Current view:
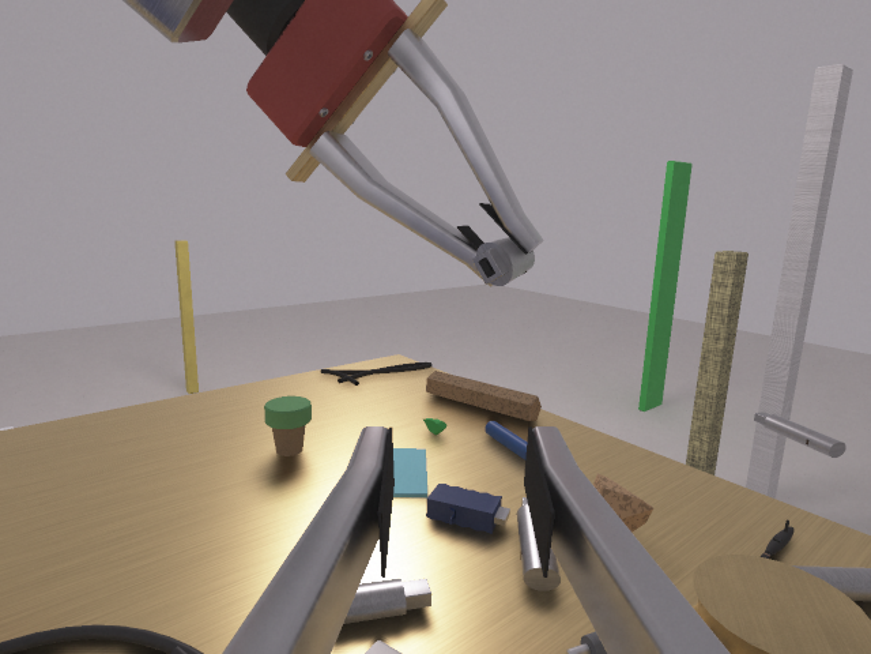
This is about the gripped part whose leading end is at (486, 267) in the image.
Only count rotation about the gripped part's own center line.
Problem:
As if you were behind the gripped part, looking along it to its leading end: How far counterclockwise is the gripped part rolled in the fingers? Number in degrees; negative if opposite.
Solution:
13
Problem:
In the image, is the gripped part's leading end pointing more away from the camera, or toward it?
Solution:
Toward
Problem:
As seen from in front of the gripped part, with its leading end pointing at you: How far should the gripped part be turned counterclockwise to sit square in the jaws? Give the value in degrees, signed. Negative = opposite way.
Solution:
13
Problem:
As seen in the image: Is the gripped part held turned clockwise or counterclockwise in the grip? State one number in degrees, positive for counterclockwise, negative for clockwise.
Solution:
-13
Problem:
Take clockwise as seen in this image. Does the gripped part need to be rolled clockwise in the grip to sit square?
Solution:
No
